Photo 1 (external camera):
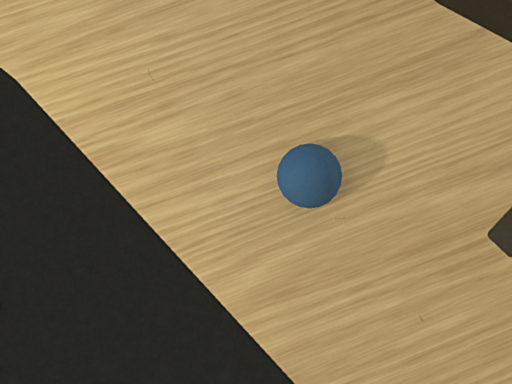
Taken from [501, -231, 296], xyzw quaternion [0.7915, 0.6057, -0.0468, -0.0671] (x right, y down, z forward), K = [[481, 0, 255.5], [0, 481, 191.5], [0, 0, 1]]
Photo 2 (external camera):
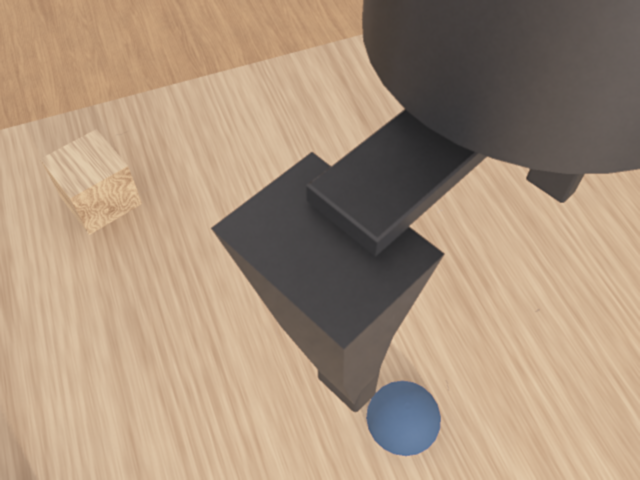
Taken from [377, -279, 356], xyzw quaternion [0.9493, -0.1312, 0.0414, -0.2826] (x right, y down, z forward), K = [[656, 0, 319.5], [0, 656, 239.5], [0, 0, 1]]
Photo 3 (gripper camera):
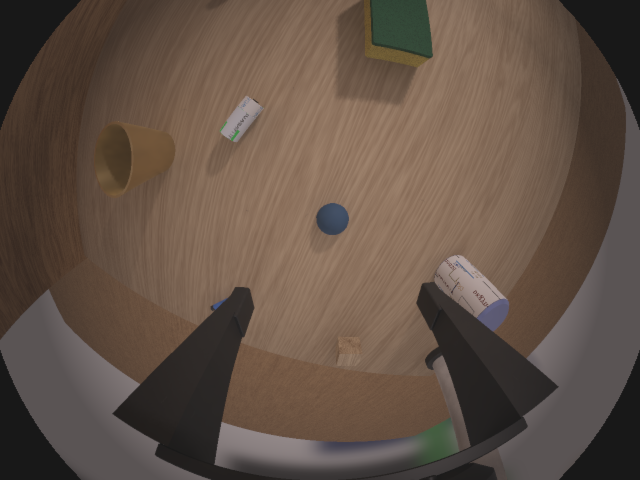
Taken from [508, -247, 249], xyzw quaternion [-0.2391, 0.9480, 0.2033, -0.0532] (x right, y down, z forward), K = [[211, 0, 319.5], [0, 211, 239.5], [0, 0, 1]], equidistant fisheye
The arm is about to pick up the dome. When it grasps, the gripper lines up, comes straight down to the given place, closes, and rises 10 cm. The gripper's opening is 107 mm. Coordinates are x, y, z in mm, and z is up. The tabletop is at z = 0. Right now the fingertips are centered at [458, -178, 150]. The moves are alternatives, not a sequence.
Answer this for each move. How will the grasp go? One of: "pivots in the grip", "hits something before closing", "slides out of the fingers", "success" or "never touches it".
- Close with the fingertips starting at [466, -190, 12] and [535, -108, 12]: hits something before closing
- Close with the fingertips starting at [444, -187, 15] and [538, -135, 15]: hits something before closing
